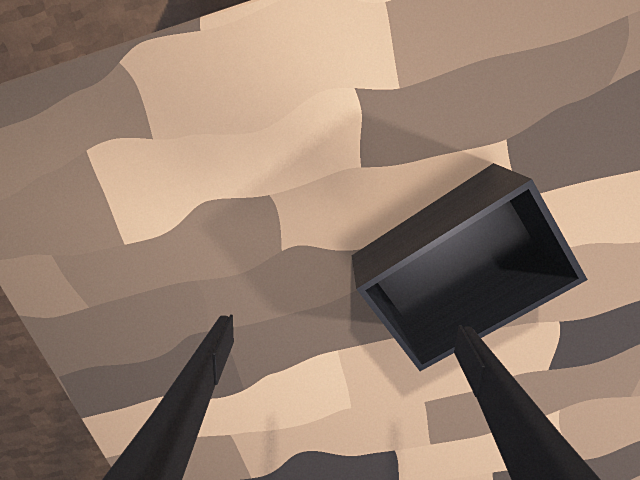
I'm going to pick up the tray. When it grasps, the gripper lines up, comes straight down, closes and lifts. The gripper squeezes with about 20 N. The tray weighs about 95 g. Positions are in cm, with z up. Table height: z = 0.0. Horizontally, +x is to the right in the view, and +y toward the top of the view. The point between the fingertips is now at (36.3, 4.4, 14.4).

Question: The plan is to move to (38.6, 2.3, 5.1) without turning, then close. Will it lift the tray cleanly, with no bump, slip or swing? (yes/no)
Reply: yes

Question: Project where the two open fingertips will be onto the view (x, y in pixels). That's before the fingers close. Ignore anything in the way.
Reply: (305, 276) and (444, 282)

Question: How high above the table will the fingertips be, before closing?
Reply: 5.1 cm

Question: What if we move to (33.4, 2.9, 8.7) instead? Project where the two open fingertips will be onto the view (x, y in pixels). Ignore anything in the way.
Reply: (206, 295) and (367, 302)
